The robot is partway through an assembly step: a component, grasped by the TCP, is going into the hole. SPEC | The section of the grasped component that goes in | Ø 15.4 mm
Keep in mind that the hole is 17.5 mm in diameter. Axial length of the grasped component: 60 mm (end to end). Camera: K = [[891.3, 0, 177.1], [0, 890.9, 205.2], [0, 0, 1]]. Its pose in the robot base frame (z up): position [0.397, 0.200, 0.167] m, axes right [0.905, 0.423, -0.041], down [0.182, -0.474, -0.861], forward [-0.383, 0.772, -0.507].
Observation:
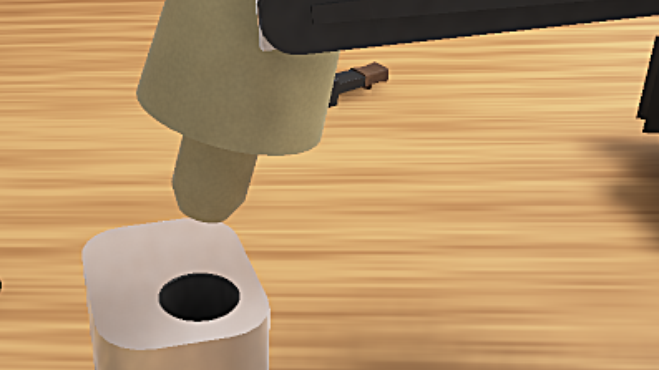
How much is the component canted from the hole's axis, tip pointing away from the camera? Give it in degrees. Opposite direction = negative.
-2

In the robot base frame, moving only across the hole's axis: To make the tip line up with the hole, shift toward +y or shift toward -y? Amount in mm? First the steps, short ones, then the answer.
Move to the right ≈ -1.5 mm, along [0.91, 0.42, 0.00]
Move further from the camera ≈ 4.1 mm, along [-0.42, 0.91, 0.00]
y: -1.5 × 0.42 + 4.1 × 0.91 = 3.1 mm
Final answer: +y, 3.1 mm

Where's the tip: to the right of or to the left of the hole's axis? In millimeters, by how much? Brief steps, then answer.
Tip at (203, 209), hole at (199, 296)
Gap along the axis ≈ 24.8 mm
Pushed straight in, it lands at (206, 307)
Its miss has a component of 6.7 px to the right
Scale that way ≈ 4.55 px/mm
Offset = 6.7 / 4.55 = 1.5 mm
Final answer: Right, 1.5 mm

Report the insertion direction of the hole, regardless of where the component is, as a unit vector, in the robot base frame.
[0.00, 0.00, -1.00]

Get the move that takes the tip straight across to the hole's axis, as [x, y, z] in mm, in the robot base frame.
[-3.0, 3.1, 0.0]

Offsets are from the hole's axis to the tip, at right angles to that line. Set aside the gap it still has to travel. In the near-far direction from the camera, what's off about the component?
It's too near the camera.

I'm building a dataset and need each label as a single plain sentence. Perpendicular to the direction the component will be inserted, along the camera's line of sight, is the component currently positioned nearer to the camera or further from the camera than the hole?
It is positioned nearer to the camera.

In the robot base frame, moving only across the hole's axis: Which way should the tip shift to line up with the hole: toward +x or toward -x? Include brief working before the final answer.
Move to the right ≈ -1.5 mm, along [0.91, 0.42, 0.00]
Move further from the camera ≈ 4.1 mm, along [-0.42, 0.91, 0.00]
x: -1.5 × 0.91 + 4.1 × -0.42 = -3.1 mm
Final answer: -x

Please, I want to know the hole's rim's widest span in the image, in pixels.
79 px

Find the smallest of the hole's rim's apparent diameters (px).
47 px

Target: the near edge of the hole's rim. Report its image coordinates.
(199, 320)

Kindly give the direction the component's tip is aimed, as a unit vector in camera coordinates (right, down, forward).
[-0.21, 0.86, 0.47]
